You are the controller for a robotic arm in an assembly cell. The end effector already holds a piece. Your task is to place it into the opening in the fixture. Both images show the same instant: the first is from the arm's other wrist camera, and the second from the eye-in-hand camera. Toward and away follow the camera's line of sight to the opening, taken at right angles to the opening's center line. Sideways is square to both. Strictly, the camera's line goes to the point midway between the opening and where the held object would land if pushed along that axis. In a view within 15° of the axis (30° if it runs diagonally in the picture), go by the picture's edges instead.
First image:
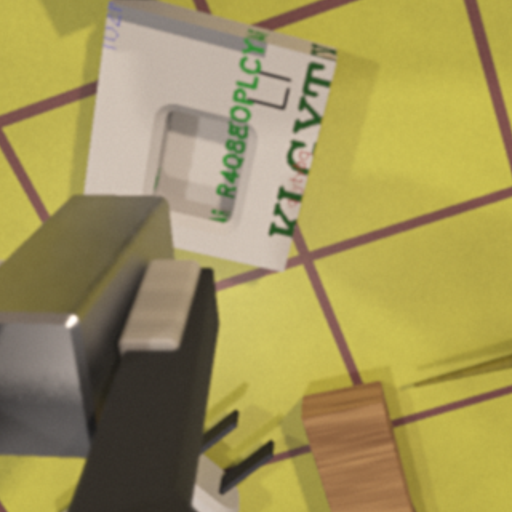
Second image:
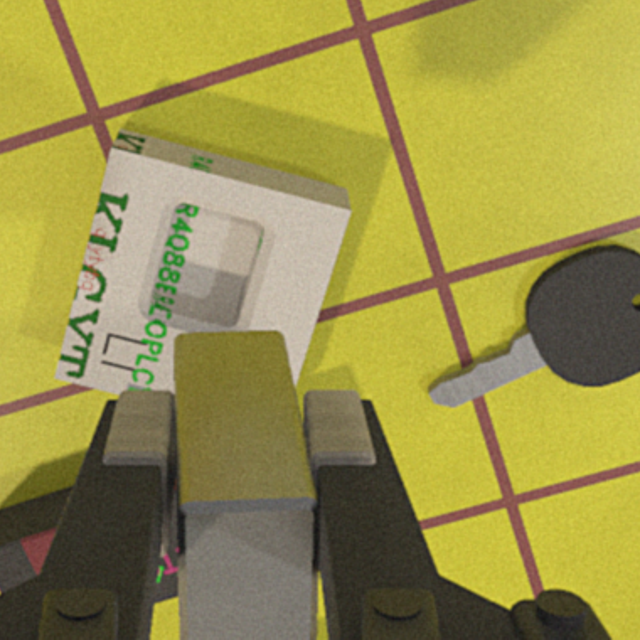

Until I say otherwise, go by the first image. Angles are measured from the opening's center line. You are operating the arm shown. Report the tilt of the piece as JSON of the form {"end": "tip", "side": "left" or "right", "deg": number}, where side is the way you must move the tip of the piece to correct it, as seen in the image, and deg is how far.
{"end": "tip", "side": "left", "deg": 5}
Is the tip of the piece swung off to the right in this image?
Yes.
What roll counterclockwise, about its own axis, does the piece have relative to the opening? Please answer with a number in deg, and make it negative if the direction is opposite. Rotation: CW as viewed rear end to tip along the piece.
15
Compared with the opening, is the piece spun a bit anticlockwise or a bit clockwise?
anticlockwise
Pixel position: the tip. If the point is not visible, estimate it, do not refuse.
[127, 253]
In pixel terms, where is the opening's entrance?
[198, 171]
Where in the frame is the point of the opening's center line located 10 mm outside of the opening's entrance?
[191, 189]
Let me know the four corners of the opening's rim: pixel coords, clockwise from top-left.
[165, 111], [250, 132], [229, 228], [149, 210]
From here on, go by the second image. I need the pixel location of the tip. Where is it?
[229, 391]
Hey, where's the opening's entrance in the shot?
[205, 270]
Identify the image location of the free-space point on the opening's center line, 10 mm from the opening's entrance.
[202, 292]
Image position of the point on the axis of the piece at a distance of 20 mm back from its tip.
[237, 468]
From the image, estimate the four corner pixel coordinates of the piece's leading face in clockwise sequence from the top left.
[179, 335], [277, 332], [276, 445], [181, 448]
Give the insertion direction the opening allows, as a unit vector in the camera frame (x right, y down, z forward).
[0.03, -0.30, 0.95]
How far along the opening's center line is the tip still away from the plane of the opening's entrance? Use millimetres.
43 mm
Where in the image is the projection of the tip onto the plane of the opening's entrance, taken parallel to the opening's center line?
[237, 277]
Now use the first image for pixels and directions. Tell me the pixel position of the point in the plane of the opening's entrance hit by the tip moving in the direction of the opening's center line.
[170, 166]
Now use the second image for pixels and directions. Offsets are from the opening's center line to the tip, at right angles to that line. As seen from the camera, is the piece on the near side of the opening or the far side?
far
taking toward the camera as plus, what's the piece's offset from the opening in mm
-1 mm
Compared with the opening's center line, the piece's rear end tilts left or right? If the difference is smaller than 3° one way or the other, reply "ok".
Right
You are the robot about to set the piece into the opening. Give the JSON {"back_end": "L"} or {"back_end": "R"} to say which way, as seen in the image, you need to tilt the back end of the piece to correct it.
{"back_end": "L"}
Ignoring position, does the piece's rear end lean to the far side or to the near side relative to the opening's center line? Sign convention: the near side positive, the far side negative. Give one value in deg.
-1
